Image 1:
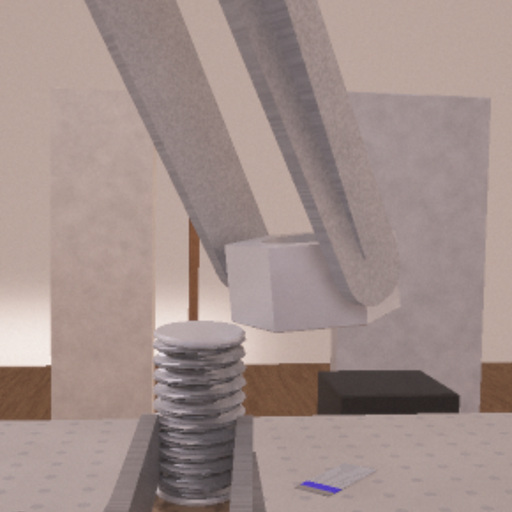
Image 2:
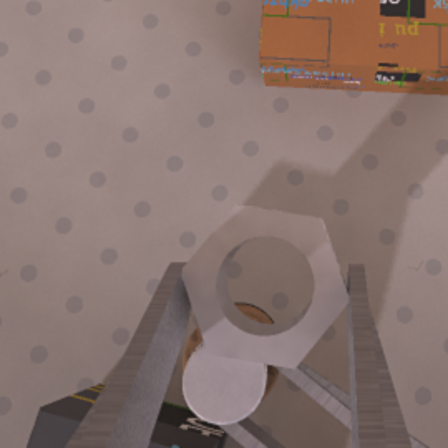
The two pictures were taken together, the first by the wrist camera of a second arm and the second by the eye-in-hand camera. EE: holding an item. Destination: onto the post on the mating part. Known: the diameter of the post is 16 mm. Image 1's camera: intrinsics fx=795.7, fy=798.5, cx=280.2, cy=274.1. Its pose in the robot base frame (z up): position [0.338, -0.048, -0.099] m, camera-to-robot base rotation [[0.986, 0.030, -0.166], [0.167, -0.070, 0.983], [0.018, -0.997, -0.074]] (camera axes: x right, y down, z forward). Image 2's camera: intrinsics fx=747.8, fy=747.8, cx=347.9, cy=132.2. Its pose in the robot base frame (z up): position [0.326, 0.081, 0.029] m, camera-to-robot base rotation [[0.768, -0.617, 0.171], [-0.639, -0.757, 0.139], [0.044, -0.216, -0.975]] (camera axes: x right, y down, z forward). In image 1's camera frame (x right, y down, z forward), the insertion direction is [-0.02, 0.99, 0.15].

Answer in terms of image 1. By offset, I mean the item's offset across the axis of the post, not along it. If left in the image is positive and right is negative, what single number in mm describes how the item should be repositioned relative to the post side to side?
+20 mm
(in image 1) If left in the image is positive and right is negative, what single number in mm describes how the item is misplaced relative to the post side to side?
-20 mm
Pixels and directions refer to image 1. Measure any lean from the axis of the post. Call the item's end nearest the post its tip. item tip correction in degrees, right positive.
-6
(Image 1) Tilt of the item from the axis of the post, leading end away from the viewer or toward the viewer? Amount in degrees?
toward, 1°
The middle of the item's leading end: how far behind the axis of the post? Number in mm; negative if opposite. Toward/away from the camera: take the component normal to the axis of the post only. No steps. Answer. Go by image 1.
5
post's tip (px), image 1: (199, 329)
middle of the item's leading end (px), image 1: (316, 315)
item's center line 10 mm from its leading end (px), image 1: (311, 258)
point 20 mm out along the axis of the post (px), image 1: (200, 209)
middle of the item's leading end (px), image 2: (271, 278)
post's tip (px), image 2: (224, 381)
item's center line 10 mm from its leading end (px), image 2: (267, 283)
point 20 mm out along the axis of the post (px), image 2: (216, 401)
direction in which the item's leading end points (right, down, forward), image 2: [-0.02, 0.10, 0.99]
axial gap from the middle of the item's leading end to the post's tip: 2 mm
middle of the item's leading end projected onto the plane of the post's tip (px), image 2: (271, 278)
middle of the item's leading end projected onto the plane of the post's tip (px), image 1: (316, 324)
